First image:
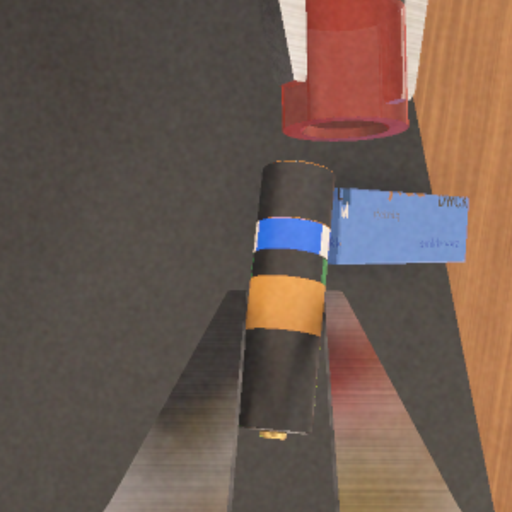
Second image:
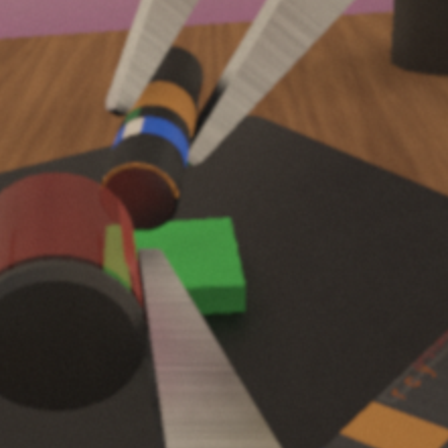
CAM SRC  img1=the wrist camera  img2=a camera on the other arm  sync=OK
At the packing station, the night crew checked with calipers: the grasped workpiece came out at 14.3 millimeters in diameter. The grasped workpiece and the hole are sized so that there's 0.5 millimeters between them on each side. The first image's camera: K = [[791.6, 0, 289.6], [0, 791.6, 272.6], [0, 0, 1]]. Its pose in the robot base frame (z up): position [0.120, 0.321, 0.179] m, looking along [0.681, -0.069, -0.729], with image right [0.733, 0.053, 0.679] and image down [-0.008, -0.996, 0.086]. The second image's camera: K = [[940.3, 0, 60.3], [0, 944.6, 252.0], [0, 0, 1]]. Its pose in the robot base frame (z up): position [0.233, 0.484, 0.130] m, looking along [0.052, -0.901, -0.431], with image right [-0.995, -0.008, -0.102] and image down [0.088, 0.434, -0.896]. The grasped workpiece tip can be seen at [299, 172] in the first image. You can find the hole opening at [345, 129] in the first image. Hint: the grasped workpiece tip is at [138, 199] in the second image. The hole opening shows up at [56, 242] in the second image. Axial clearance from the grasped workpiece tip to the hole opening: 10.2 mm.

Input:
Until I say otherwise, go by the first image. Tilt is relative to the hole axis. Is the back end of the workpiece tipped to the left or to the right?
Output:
left

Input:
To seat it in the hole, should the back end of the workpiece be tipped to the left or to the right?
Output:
right

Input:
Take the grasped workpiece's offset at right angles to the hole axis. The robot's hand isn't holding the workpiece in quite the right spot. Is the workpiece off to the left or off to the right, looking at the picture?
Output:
It's off to the left.

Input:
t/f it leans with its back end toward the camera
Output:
true

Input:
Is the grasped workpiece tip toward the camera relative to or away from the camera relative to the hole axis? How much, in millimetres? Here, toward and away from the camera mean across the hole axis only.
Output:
Toward, 11.2 mm

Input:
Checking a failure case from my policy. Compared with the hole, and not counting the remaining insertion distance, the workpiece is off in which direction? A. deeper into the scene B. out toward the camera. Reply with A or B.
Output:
B
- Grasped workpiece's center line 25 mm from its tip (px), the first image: [286, 297]
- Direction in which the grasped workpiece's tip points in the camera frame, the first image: [0.10, -0.97, 0.20]
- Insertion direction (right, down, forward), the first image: [-0.02, -1.00, 0.01]
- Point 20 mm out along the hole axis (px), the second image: [56, 185]
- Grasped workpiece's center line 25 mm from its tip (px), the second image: [156, 130]
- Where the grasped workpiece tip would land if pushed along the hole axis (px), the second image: [142, 229]
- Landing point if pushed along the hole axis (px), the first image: [297, 120]

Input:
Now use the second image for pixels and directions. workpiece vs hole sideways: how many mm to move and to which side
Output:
14.7 mm, left

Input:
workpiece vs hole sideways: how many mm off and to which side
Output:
14.7 mm, right
